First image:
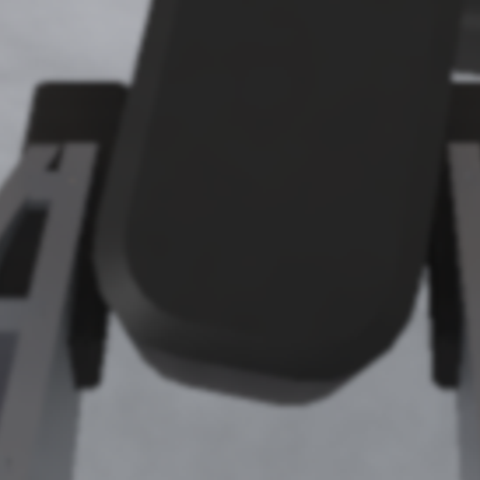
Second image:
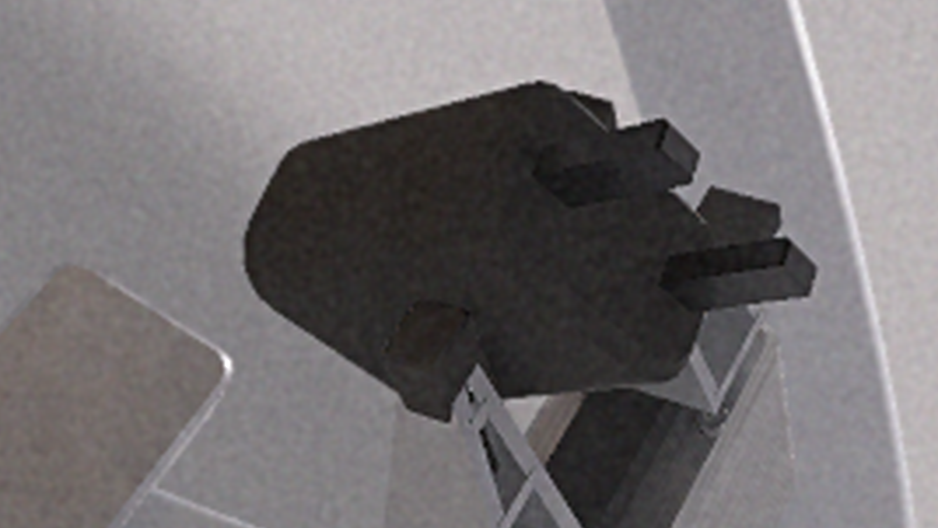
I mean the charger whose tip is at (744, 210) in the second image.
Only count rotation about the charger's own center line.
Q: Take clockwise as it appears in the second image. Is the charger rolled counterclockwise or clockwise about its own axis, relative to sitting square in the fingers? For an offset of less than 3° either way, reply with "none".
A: counterclockwise
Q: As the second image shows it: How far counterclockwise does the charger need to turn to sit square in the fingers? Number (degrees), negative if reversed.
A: -10
